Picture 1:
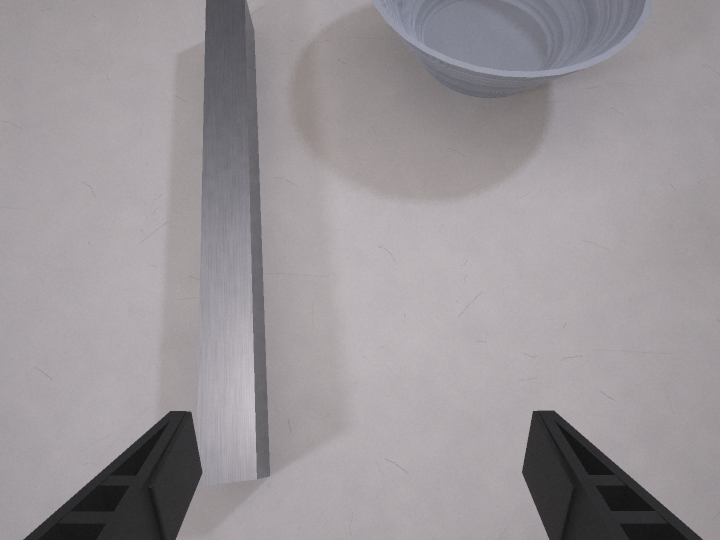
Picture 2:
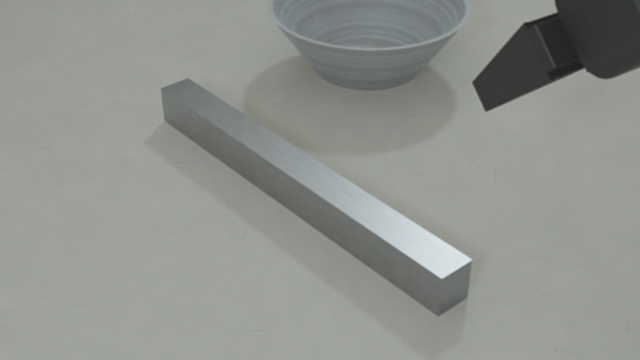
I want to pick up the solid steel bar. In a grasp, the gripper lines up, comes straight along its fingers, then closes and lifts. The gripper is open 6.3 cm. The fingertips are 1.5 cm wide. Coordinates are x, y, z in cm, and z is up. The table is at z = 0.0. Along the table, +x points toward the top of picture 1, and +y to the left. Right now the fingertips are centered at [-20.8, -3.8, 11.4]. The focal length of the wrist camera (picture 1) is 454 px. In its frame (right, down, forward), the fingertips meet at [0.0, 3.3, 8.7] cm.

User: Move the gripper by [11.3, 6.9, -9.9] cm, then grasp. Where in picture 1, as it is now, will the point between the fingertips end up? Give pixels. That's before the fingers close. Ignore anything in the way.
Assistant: [220, 199]

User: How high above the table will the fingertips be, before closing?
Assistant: 1.5 cm

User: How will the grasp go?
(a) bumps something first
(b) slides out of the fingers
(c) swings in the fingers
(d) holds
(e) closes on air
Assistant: d

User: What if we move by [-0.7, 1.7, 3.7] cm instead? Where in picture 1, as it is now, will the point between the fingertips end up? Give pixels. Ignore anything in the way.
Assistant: [208, 503]

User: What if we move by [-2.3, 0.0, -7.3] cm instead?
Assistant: [362, 523]
